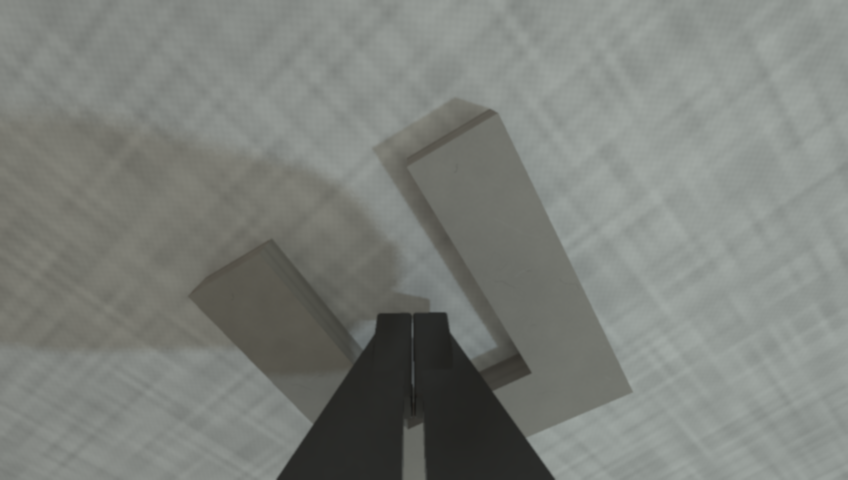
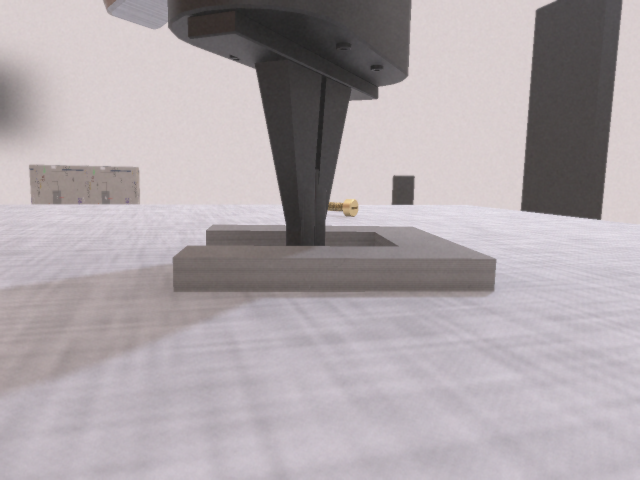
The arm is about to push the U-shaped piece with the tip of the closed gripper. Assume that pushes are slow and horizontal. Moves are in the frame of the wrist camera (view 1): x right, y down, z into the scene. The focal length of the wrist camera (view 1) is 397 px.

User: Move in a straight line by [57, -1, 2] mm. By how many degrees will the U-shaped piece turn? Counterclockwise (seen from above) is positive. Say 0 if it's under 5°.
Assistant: -19

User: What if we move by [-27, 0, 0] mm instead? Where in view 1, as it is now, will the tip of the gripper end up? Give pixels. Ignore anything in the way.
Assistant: [322, 322]

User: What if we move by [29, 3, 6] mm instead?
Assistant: [506, 326]
